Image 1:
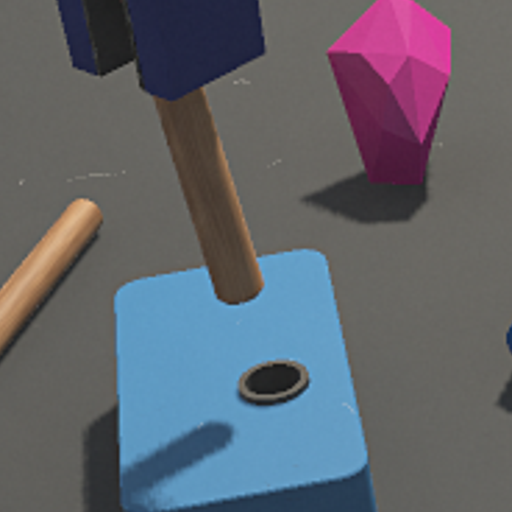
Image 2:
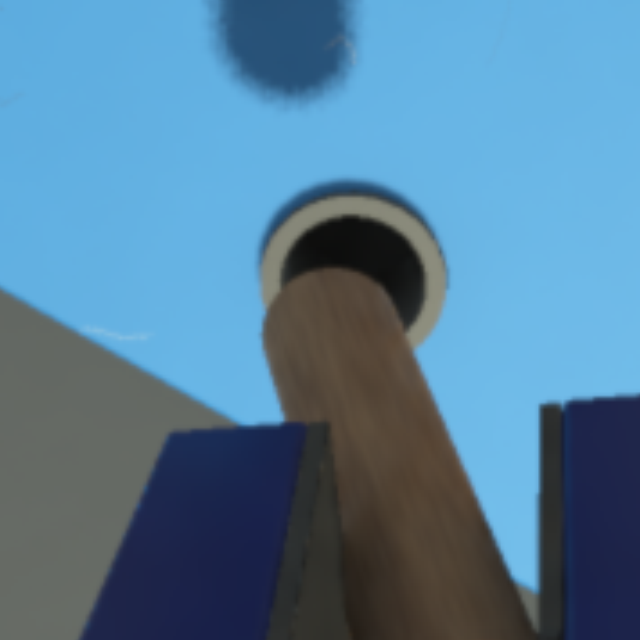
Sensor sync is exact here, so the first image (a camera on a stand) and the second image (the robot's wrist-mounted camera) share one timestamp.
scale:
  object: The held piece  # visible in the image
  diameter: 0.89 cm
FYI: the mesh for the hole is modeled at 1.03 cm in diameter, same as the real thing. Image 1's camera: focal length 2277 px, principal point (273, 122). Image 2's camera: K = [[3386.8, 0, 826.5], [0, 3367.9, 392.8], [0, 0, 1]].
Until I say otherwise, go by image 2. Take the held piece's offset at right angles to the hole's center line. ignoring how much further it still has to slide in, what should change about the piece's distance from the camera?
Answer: make it farther
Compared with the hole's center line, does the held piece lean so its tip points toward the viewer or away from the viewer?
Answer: Away
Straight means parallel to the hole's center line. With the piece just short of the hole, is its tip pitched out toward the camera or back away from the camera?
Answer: Back away from the camera
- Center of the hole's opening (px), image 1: (273, 379)
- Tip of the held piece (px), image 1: (242, 296)
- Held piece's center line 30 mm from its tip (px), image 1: (193, 141)
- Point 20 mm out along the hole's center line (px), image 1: (254, 284)
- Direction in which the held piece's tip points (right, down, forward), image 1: [0.28, 0.91, 0.30]
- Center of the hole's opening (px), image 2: (353, 284)
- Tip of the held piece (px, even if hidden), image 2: (328, 328)
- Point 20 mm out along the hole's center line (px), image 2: (336, 380)
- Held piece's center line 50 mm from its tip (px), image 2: (435, 618)
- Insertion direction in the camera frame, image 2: [-0.08, -0.34, 0.94]
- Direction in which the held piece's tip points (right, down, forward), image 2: [-0.25, -0.32, 0.92]
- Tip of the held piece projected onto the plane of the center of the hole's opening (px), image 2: (345, 239)
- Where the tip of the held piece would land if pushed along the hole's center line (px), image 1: (260, 388)
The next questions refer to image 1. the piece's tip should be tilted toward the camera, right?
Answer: no
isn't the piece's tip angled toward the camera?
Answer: yes
